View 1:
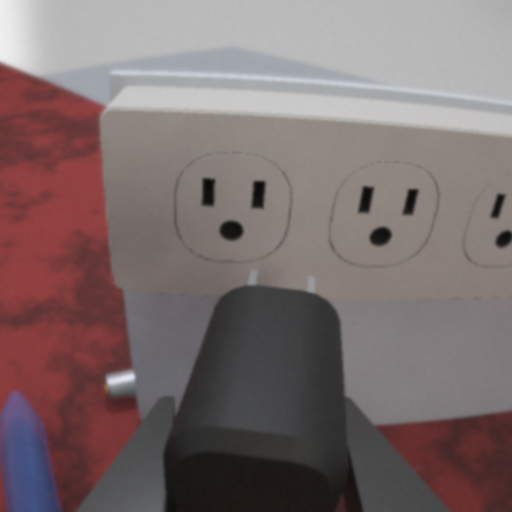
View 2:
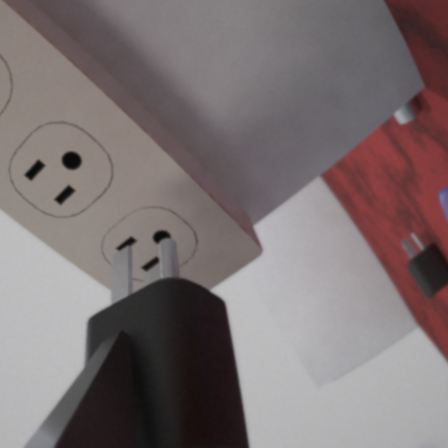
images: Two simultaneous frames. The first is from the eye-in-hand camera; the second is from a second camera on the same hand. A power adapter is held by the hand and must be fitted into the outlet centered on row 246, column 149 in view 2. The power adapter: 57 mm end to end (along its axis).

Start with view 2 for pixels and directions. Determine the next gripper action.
Tilt the power adapter's back end 11.2° to the near side, pivoting on its tip. Shift the power adapter 0.6 mm left and 16.0 mm to the far side. Then slide it straight in.
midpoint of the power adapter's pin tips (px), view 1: [279, 303]
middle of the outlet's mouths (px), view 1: [232, 211]
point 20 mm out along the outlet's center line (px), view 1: [231, 255]
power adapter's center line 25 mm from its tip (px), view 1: [269, 373]
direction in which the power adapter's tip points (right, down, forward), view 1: [0.15, -0.32, 0.94]
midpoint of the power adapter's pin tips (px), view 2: [151, 252]
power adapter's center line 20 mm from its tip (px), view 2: [155, 315]
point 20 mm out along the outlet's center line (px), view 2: [151, 286]
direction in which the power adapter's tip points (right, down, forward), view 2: [-0.04, -0.67, 0.74]
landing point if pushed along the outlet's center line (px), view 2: [149, 208]
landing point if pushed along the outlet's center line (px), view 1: [273, 249]
